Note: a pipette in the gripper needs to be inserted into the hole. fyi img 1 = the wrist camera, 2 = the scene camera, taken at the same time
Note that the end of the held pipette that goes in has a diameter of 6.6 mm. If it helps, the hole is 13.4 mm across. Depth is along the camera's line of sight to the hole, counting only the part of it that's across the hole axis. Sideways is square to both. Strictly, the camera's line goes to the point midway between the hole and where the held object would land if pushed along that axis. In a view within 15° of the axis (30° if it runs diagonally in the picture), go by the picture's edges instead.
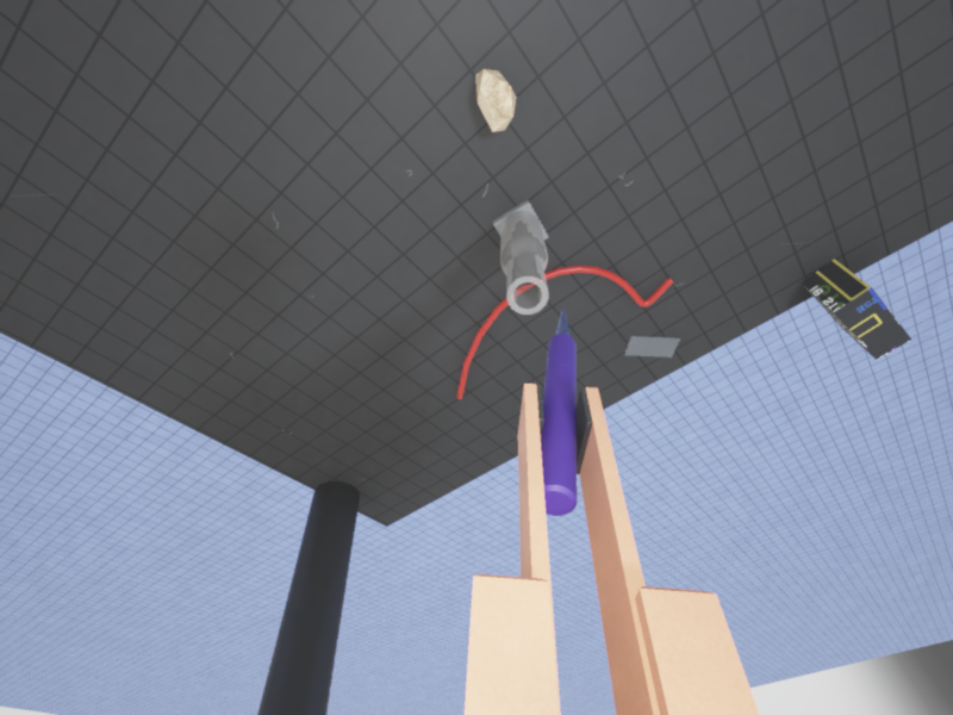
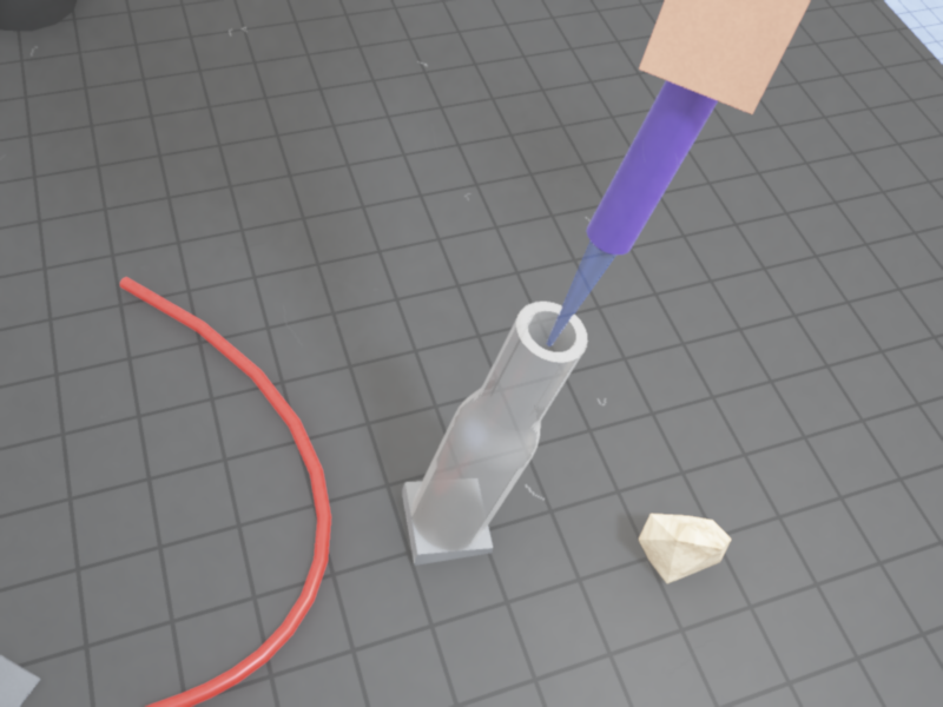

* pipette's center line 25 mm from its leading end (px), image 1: (562, 334)

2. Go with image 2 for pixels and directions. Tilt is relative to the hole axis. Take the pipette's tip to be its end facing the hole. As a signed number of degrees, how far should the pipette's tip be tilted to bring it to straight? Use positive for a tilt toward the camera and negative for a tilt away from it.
-7°

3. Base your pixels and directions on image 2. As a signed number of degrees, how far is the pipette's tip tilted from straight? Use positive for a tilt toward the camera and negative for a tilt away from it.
+7°
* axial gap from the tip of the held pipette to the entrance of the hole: 12.3 mm
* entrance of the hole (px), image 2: (552, 331)
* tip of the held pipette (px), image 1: (563, 308)
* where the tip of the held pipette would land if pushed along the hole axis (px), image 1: (560, 297)
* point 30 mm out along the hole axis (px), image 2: (594, 255)
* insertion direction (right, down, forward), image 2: [-0.27, 0.58, 0.77]
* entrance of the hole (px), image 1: (527, 295)
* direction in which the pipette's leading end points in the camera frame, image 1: [0.18, -0.50, 0.85]
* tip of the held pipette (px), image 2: (549, 344)

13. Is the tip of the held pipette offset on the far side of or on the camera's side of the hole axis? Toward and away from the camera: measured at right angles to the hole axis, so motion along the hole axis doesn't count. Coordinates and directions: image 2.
camera's side

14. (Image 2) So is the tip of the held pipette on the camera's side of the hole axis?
yes
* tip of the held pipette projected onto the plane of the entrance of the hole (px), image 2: (532, 372)
